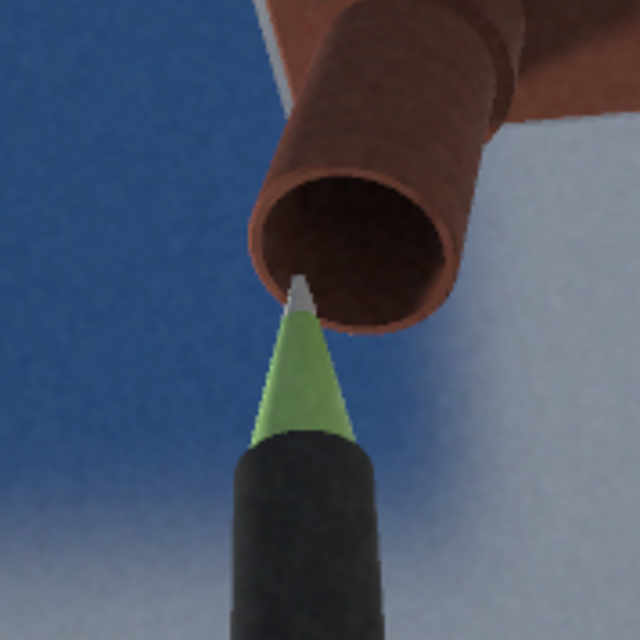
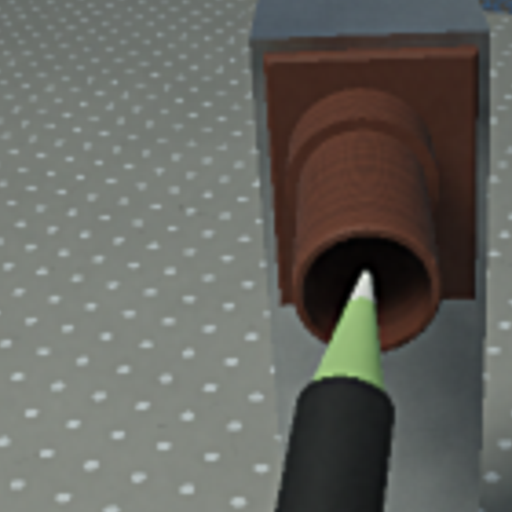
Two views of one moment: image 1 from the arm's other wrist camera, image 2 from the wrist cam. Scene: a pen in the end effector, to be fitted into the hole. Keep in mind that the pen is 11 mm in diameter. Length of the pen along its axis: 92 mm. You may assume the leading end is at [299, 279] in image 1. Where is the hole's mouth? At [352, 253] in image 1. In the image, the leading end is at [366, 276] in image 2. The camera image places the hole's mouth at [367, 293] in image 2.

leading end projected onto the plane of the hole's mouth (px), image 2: [365, 264]
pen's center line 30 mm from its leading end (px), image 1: [305, 553]
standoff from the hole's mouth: 3.2 mm
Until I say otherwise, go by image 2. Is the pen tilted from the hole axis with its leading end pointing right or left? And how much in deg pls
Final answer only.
right, 7°
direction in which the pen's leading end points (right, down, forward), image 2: [0.12, -0.59, 0.80]
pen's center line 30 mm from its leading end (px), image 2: [337, 460]
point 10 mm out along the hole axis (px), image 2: [368, 335]
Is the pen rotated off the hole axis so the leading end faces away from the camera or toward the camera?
toward
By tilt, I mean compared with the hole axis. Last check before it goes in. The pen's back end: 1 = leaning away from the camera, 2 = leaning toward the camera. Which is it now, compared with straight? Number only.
1
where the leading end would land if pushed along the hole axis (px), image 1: [306, 257]
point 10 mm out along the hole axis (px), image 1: [331, 324]
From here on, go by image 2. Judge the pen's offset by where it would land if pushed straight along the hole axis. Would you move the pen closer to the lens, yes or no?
No
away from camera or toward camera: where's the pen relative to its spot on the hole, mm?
toward camera, 4.3 mm
